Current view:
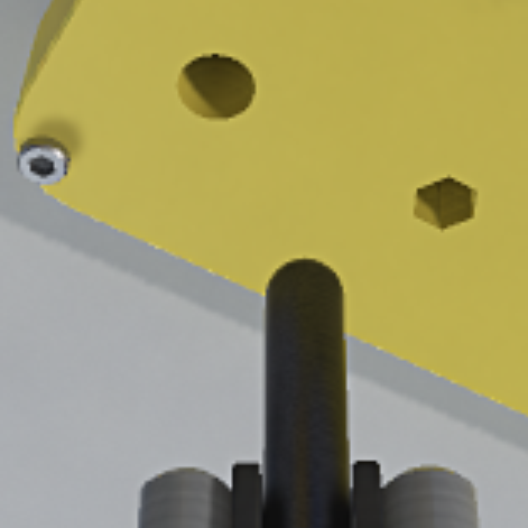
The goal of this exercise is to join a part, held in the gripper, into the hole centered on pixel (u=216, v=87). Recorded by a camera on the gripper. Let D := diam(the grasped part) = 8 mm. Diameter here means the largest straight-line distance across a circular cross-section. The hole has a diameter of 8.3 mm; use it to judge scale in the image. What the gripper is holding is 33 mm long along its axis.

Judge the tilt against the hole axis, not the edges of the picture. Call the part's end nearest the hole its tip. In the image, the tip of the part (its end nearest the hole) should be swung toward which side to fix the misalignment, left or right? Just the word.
right
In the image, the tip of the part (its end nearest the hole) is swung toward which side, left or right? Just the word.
left
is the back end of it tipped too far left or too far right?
right
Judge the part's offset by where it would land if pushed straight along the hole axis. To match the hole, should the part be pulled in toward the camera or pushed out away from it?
Pulled in
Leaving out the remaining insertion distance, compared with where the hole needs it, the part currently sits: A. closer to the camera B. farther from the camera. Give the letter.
B
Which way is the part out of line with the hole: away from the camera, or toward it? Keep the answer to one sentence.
It is out of line away from the camera.
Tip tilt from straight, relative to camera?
6° toward the camera.
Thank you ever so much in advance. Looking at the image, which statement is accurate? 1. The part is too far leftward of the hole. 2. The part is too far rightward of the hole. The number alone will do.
2
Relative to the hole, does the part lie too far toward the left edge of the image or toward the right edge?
It lies too far toward the right edge.
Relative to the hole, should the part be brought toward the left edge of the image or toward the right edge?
It should be brought toward the left edge.
